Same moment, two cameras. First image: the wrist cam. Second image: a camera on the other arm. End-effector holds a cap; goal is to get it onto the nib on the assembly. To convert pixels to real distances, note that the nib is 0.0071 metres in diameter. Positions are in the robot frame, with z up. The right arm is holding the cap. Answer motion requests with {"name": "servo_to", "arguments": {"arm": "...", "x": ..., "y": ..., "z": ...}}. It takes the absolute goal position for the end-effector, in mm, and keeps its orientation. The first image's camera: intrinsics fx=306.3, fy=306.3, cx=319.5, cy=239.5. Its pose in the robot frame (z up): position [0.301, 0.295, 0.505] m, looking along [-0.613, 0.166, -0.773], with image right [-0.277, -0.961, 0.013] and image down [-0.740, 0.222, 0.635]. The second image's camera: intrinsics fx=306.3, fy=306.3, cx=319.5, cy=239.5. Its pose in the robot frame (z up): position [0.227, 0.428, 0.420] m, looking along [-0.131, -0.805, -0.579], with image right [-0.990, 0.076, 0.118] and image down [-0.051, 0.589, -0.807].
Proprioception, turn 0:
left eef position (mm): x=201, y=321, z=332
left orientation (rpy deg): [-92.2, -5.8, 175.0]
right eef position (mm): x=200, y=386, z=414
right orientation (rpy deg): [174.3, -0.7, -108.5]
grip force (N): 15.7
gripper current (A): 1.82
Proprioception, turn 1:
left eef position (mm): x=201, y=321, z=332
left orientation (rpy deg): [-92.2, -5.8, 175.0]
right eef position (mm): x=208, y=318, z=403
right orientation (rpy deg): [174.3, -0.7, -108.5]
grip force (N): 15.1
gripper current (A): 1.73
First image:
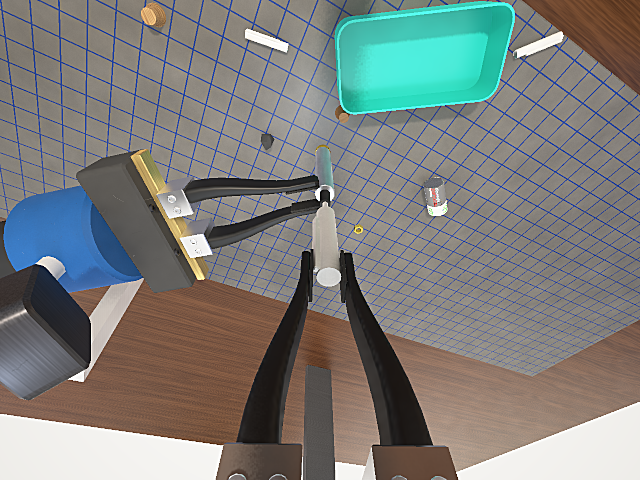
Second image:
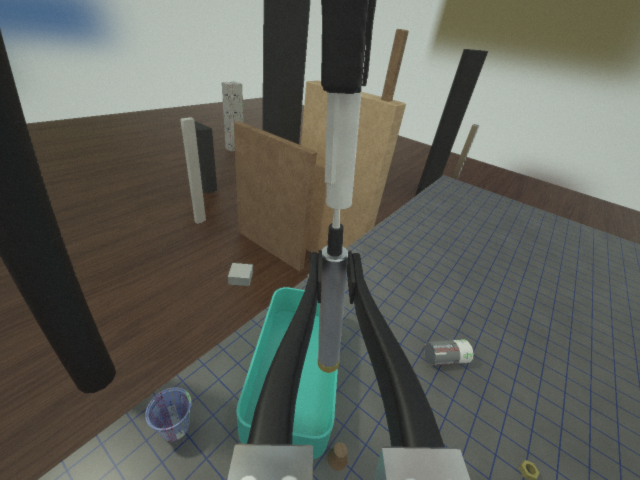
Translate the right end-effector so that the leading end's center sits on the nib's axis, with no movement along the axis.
{"name": "servo_to", "arguments": {"arm": "right", "x": 209, "y": 318, "z": 403}}
